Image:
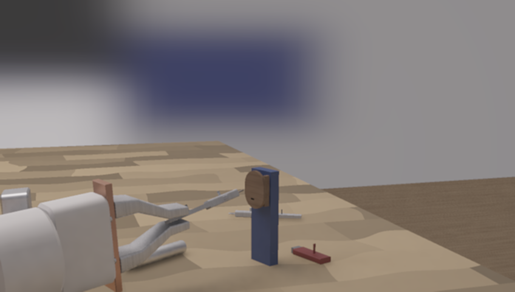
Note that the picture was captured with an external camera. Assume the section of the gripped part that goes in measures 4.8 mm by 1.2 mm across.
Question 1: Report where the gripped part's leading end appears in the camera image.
(242, 190)

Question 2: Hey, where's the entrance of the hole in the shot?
(252, 198)

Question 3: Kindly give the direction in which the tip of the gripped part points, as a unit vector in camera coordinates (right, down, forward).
[0.68, -0.24, 0.69]

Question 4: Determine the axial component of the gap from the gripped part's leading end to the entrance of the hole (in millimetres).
10.3

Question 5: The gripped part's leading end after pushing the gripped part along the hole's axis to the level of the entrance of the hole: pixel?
(250, 189)

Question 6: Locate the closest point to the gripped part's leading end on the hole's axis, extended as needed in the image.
(244, 200)

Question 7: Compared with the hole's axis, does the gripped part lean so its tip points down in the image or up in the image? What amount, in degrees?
10° up

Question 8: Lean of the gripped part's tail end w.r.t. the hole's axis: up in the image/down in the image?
Down

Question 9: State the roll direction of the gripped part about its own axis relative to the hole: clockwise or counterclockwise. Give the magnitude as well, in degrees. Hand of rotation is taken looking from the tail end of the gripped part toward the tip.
Can't tell exactly from this view: probably between 25° clockwise and 50° counterclockwise. A closer look or another angle would help.

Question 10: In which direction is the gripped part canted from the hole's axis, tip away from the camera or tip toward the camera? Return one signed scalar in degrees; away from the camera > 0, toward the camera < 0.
5

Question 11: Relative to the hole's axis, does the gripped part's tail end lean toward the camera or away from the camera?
Toward

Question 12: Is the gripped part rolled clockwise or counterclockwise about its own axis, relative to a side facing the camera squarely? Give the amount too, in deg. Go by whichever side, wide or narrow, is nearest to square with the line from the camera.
Can't tell exactly from this view: somewhere between 33° clockwise and 42° counterclockwise. A closer look or another angle would help.

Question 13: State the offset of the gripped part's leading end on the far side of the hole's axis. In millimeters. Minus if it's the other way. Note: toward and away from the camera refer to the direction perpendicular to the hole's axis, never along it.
0.4

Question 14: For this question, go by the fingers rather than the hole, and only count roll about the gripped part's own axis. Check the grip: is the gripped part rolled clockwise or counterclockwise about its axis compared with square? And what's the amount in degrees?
Hard to tell from this view: probably between 7° clockwise and 68° counterclockwise. A closer look or another angle would help.
